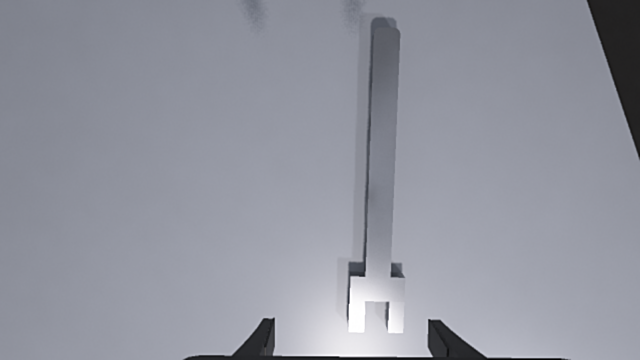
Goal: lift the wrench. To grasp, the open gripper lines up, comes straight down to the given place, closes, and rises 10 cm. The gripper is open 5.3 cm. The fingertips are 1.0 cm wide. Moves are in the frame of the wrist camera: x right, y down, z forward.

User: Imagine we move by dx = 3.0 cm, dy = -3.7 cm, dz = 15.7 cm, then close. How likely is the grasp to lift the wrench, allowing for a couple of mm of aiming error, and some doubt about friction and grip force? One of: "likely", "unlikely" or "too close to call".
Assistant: likely

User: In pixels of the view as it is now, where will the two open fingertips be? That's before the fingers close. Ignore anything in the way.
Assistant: [338, 200] and [405, 200]

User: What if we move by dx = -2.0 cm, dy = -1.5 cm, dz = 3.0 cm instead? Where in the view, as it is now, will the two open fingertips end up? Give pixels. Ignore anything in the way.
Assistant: [236, 267] and [359, 268]

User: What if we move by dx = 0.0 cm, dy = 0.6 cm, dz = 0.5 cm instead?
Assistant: [276, 340] and [423, 342]
